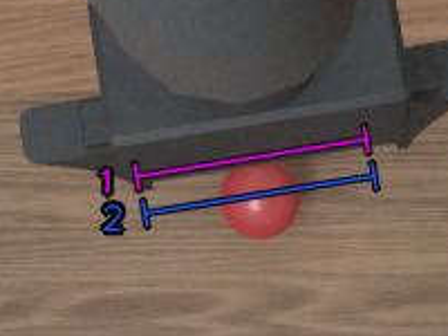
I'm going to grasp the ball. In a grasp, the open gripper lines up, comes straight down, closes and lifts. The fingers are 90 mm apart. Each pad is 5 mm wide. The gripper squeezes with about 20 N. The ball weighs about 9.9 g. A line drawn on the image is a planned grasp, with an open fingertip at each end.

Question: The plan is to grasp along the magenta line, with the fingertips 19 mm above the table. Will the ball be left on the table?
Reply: Yes
